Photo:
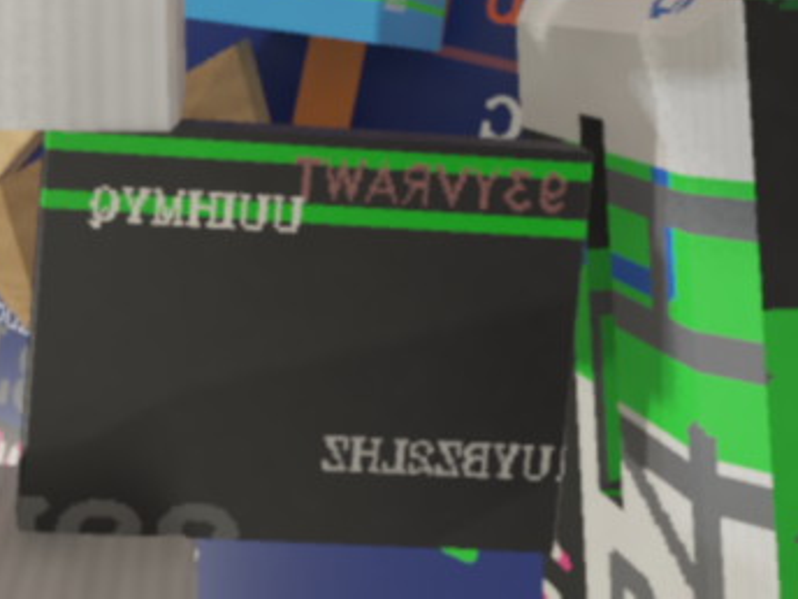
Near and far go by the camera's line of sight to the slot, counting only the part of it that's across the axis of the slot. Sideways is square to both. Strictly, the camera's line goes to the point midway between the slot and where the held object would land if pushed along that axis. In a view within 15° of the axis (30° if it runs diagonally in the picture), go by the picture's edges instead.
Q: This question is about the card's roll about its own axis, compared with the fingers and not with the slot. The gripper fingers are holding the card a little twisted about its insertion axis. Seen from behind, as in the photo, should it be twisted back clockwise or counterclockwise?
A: Counterclockwise
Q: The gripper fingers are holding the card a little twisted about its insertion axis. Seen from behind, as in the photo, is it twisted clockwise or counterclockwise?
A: Clockwise
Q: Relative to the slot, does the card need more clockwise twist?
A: No.
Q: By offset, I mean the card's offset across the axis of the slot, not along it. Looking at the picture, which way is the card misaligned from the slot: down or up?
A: Down
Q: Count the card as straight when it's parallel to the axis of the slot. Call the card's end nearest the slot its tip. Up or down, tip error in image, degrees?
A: Down 5.0°
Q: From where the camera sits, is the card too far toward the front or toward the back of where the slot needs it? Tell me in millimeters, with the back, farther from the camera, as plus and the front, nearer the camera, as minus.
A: -5.6 mm
